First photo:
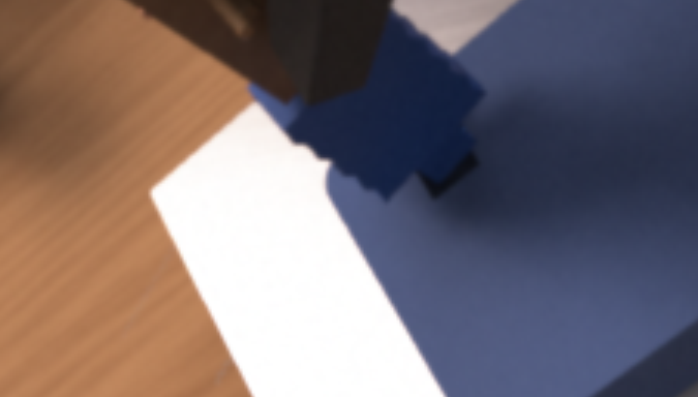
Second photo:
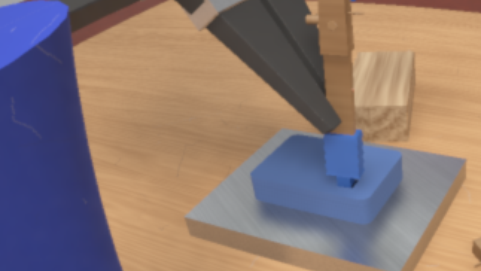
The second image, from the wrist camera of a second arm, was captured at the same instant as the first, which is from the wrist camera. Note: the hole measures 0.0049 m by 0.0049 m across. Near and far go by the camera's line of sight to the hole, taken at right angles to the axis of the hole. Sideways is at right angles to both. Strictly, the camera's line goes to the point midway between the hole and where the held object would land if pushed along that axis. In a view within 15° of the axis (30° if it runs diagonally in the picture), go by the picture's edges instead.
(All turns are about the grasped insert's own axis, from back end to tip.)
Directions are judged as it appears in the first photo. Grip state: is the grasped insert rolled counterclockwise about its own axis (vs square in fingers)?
yes
